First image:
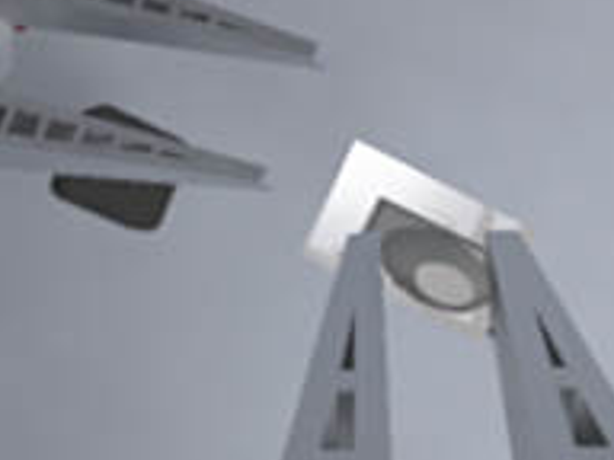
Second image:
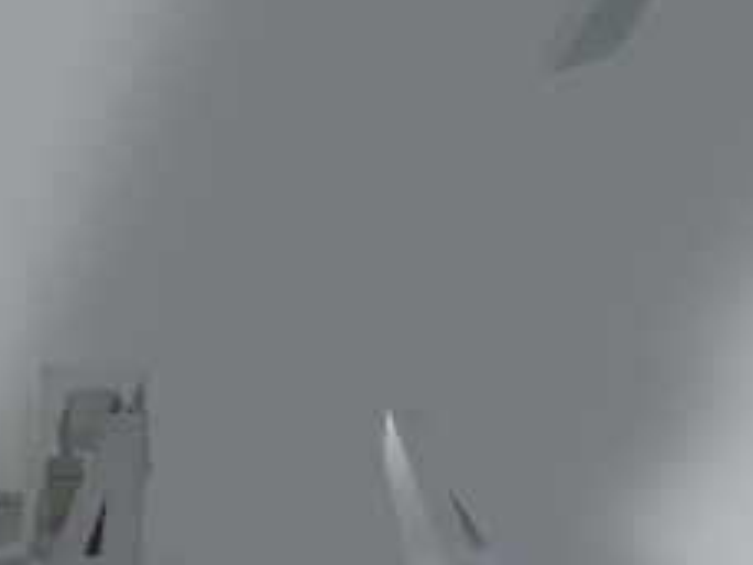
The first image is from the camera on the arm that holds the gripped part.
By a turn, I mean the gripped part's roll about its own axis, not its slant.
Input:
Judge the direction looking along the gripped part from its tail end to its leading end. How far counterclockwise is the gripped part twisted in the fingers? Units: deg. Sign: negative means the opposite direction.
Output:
-27
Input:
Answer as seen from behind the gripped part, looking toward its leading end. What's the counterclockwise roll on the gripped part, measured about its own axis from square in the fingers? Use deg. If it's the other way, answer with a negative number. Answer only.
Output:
-27
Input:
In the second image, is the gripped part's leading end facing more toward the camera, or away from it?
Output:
Toward
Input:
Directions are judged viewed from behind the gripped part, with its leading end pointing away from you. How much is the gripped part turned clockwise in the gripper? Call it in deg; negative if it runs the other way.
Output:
27
